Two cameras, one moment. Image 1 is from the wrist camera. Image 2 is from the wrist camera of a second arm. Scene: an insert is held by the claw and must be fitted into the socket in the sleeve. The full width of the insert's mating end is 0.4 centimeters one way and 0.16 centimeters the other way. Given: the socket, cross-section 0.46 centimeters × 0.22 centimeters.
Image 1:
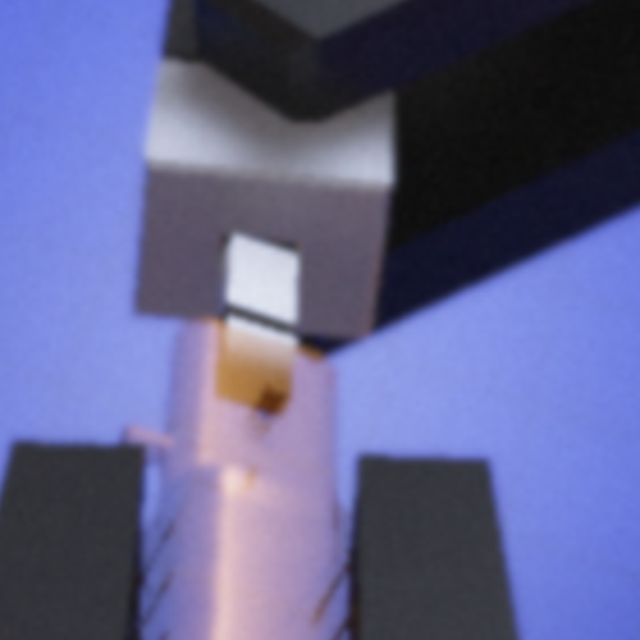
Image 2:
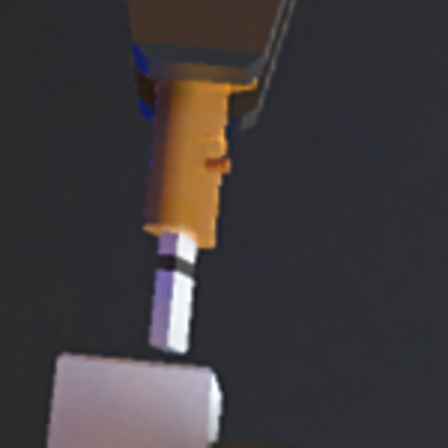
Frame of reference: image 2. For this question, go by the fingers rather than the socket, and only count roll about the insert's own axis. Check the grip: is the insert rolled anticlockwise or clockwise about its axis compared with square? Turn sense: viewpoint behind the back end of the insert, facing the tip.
clockwise

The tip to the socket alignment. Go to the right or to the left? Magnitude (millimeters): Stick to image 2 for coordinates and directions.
1.8 mm left

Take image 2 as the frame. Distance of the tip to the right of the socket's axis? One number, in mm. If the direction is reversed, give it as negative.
+1.8

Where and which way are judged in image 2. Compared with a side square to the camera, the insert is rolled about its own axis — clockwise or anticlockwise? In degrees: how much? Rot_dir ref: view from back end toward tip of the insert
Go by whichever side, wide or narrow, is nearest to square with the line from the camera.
Unclear from this view: probably between 42° clockwise and 14° clockwise. I'd look again from closer, or from another side.

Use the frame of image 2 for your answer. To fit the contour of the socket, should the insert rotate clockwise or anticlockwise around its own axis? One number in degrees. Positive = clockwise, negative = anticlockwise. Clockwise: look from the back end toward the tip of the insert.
-17

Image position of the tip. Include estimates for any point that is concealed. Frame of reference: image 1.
(259, 254)

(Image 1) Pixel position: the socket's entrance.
(258, 254)

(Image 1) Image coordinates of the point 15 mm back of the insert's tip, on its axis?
(251, 434)

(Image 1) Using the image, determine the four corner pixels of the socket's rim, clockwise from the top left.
(221, 236), (298, 244), (295, 272), (218, 265)

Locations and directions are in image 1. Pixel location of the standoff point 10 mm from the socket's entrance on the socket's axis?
(249, 369)

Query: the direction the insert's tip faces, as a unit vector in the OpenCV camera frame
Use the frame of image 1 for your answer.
[0.01, -0.47, 0.88]

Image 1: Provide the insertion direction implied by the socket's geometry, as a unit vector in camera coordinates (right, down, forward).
[0.03, -0.47, 0.88]

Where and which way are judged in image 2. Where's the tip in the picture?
(167, 348)

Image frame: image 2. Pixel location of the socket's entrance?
(142, 372)

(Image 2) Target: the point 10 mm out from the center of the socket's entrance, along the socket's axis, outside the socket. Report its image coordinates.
(155, 250)

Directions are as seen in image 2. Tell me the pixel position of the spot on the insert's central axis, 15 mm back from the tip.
(185, 166)

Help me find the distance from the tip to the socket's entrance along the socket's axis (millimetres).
2.1

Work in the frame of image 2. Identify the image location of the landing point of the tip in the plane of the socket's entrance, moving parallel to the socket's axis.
(165, 375)

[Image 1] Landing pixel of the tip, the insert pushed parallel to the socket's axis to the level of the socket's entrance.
(261, 231)
